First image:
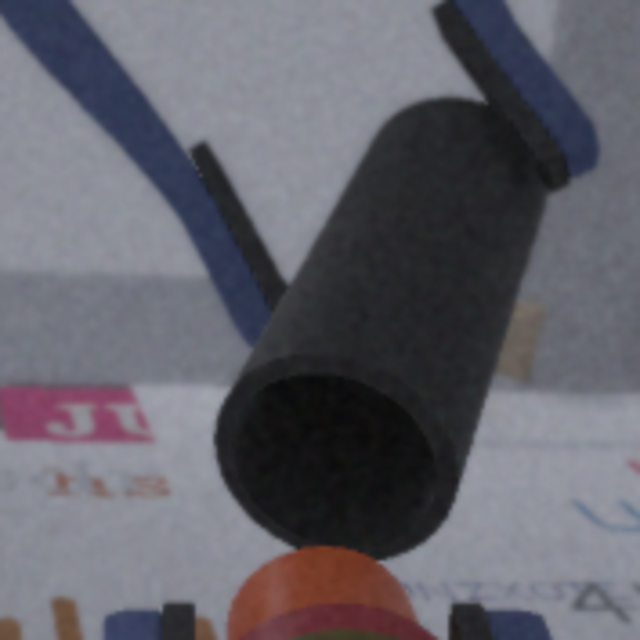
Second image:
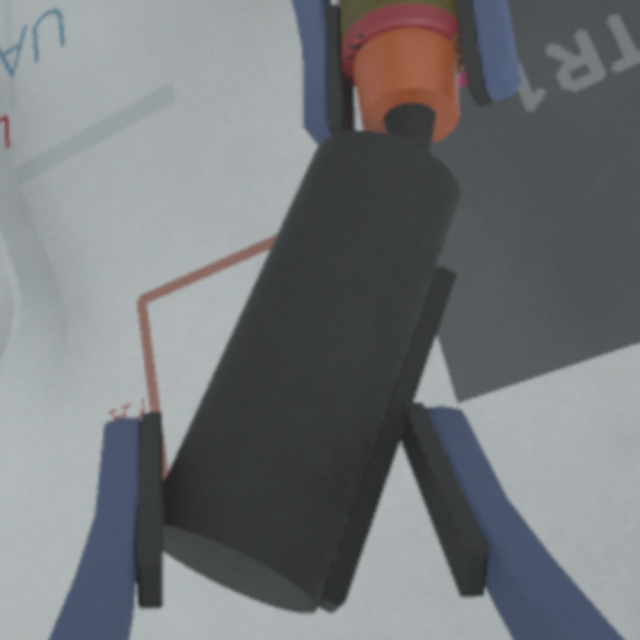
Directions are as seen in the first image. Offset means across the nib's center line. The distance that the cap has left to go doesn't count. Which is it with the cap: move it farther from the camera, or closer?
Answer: Move it farther from the camera, 6 mm.
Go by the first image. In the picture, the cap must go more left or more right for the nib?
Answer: More left
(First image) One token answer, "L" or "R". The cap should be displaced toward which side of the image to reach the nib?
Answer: L
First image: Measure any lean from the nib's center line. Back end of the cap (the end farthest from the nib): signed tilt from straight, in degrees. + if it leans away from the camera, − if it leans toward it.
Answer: -5°
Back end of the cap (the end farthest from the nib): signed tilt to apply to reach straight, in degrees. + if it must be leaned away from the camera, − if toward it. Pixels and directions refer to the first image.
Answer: 5°
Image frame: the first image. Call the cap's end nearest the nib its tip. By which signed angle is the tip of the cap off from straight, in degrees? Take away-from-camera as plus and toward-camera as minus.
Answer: +5°
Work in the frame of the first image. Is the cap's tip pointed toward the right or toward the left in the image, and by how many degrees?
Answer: Toward the left, 20°
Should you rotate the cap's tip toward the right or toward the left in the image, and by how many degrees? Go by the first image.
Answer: Toward the right, 20°
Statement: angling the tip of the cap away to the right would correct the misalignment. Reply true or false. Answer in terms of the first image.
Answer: true
